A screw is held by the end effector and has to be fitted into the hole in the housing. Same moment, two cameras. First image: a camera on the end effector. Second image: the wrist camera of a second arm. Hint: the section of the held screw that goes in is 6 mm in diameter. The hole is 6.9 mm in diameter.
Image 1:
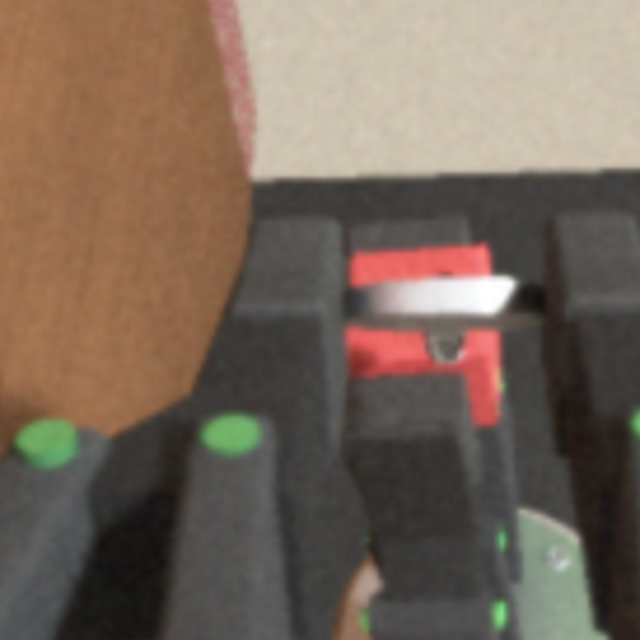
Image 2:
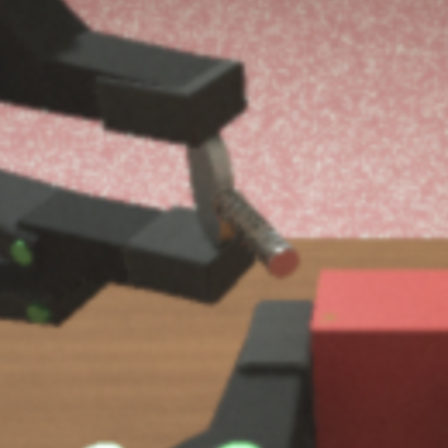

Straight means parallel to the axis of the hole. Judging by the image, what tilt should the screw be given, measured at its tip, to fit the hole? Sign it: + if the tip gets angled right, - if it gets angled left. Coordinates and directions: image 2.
-31°
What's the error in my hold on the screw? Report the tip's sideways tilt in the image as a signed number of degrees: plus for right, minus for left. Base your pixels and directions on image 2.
31°
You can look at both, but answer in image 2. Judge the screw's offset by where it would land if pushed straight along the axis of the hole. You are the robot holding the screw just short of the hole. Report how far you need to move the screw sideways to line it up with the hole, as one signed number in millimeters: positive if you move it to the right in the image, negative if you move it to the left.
+21 mm
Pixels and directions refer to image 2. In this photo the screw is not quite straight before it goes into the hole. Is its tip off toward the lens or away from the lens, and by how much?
Away from the lens, 3°
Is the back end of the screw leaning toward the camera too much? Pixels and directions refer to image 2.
Yes
